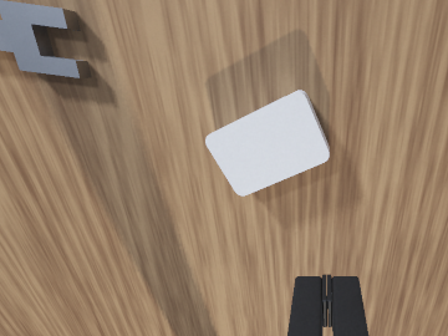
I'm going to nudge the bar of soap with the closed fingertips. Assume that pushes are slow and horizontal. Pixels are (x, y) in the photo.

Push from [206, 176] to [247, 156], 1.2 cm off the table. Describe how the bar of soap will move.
It slides along with almost no turn.
